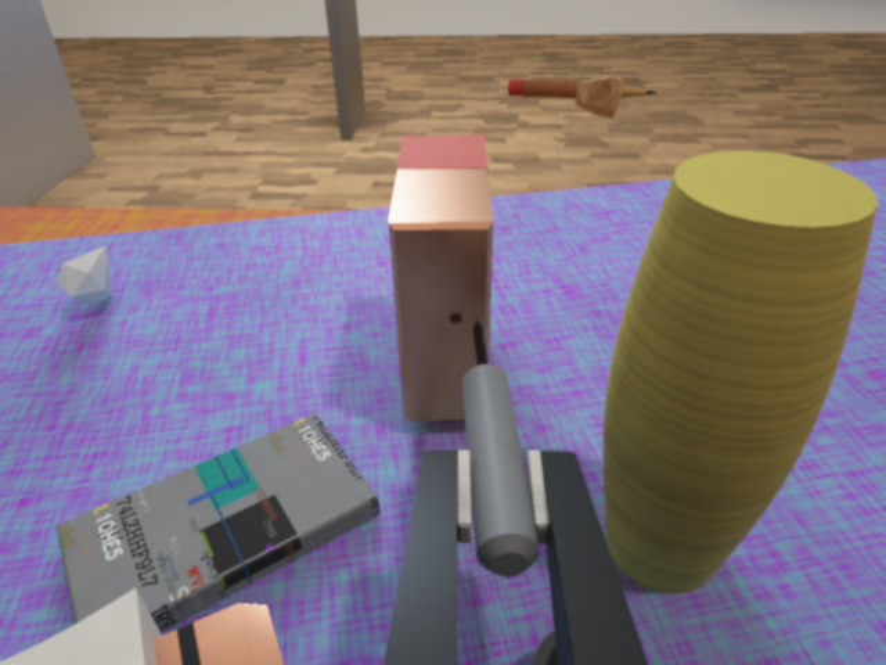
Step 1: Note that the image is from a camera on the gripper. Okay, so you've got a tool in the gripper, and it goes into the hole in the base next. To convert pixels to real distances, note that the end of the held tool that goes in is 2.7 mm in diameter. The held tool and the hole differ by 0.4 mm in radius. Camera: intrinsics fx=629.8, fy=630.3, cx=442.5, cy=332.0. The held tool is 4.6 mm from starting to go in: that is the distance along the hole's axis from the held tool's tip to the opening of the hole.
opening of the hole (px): x=455, y=318
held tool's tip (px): x=476, y=320
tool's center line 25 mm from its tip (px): x=484, y=381
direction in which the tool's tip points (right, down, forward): [-0.03, -0.55, 0.83]
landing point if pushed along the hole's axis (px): x=476, y=310
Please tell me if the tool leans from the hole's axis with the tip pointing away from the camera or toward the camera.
away
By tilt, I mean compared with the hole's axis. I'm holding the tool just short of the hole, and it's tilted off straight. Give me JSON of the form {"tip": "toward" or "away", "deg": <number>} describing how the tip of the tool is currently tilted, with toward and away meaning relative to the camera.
{"tip": "away", "deg": 3}
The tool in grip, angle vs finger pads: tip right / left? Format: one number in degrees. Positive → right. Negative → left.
-3
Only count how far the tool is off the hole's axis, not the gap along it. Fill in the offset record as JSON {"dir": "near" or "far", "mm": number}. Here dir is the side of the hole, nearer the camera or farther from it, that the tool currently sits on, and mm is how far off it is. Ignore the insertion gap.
{"dir": "near", "mm": 2.4}
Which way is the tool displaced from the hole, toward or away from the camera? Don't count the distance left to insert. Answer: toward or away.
toward
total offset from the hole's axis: 5.9 mm
